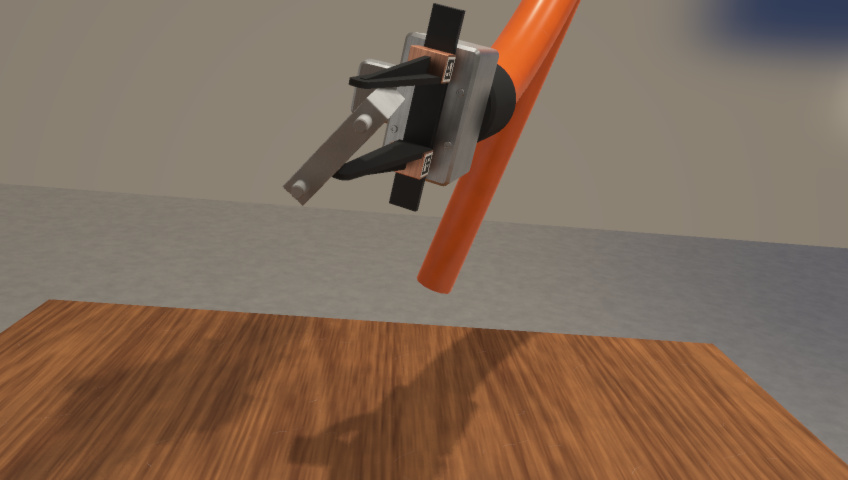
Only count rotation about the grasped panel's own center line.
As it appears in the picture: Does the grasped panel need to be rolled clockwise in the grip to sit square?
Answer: No
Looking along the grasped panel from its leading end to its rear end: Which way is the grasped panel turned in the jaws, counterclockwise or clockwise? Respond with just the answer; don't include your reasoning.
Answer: Clockwise
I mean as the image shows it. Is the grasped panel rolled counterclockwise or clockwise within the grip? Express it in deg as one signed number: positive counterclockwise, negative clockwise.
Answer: -32
